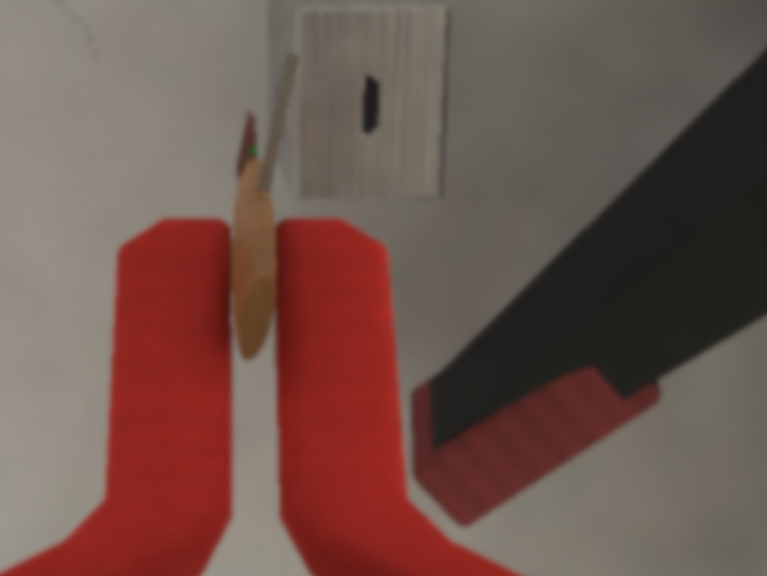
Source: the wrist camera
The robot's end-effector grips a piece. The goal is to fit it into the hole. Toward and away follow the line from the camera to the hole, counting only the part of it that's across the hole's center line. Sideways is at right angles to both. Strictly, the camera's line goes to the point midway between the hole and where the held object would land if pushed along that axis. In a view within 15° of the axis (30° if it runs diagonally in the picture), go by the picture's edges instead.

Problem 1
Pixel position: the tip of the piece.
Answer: (246, 137)
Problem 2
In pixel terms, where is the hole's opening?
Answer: (371, 105)
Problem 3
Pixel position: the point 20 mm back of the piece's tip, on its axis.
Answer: (251, 222)
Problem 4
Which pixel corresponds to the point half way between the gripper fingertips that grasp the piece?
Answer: (252, 235)
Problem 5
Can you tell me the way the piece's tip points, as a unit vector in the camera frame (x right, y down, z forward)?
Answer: [0.00, -0.30, 0.96]
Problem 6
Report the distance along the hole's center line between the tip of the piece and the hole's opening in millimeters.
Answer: 1.3 mm
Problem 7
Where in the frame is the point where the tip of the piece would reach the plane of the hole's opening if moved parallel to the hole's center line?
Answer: (244, 132)
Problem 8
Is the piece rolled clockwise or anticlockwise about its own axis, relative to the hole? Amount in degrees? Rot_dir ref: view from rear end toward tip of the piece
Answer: Clockwise, 12°
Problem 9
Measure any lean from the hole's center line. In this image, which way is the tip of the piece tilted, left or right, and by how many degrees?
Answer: Right, 4 degrees
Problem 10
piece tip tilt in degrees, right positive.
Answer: 4
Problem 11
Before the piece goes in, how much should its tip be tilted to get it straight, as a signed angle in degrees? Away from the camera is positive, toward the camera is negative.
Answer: -2°
